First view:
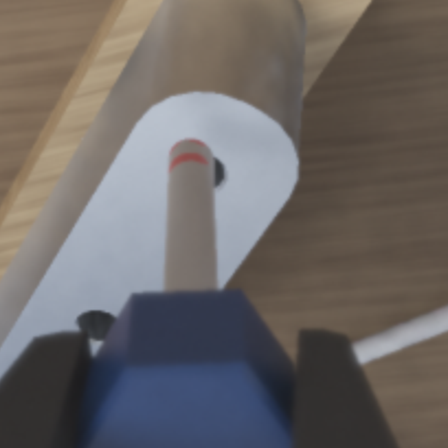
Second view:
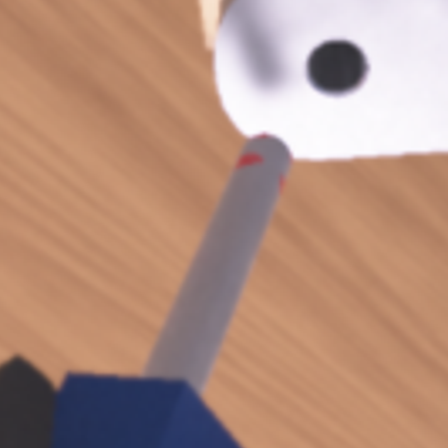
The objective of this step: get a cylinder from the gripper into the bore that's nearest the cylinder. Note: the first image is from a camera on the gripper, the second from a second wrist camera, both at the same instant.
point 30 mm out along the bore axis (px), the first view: (169, 371)

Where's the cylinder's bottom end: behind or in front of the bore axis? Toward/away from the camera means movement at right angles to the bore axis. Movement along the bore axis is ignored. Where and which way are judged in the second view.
behind
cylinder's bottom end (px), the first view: (191, 159)
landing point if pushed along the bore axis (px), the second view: (268, 110)
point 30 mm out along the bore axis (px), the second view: (348, 273)
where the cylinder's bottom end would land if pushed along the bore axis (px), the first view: (198, 117)
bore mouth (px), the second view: (337, 68)
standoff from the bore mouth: 7.5 mm
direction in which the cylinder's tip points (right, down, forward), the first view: [-0.13, -0.50, 0.86]

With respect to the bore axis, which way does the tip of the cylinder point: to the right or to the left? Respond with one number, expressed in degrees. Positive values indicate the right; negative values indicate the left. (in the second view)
12

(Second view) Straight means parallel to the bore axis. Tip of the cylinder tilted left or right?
Right
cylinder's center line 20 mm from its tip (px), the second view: (207, 298)
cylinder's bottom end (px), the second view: (267, 155)
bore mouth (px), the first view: (201, 174)
